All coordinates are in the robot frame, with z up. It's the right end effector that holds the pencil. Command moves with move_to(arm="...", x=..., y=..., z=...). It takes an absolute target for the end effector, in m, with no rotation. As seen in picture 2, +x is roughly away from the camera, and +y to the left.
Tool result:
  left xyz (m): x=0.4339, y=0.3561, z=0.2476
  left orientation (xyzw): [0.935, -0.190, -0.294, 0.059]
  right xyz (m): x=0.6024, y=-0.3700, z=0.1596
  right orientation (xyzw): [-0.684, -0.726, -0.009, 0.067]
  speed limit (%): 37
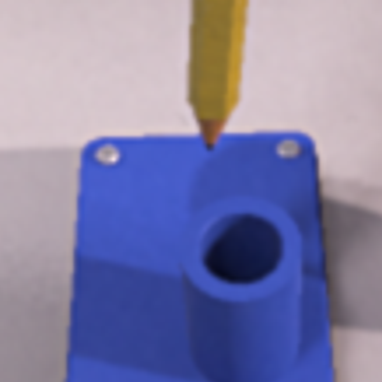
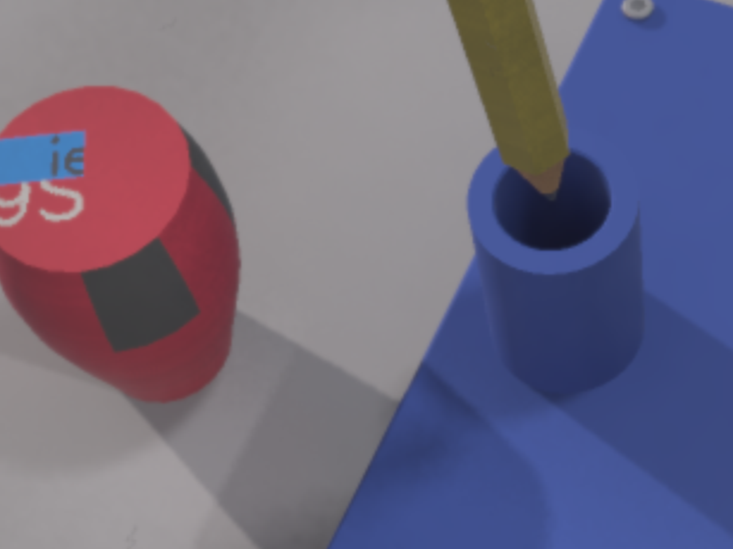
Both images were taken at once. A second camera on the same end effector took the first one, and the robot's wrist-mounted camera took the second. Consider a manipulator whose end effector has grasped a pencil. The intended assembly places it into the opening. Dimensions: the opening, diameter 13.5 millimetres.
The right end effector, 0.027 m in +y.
move_to(arm="right", x=0.6024, y=-0.3430, z=0.1596)
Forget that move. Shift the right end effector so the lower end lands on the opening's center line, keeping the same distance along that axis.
move_to(arm="right", x=0.6116, y=-0.3691, z=0.1596)
